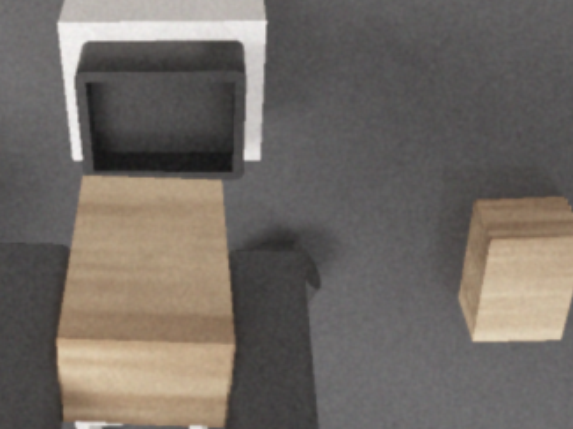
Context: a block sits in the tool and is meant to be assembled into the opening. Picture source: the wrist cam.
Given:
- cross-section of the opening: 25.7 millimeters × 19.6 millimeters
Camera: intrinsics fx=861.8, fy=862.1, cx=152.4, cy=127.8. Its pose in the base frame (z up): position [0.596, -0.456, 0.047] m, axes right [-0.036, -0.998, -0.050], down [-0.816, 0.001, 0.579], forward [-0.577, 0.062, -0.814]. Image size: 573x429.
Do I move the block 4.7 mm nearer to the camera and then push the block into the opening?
No. That move goes the wrong way. Swing the block's back end 4 deg further from the camera, pivoting on its tip. Turn it 3 deg anticlockwise, as seen from its back end. Shift the block 4.7 mm further from the camera. Then slide it straight in.
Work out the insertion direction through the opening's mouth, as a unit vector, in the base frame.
[0.00, 0.00, -1.00]
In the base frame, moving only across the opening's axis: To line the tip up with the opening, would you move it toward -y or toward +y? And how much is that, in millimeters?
-y, 0.2 mm
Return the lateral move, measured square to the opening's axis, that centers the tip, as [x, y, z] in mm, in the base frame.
[-4.7, -0.2, 0.0]
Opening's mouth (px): (161, 128)
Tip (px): (151, 214)
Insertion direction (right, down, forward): [0.05, -0.58, 0.81]
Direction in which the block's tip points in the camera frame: [0.02, -0.53, 0.85]
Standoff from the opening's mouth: 28.7 mm
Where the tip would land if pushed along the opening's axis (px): (159, 106)
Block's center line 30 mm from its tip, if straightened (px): (138, 380)
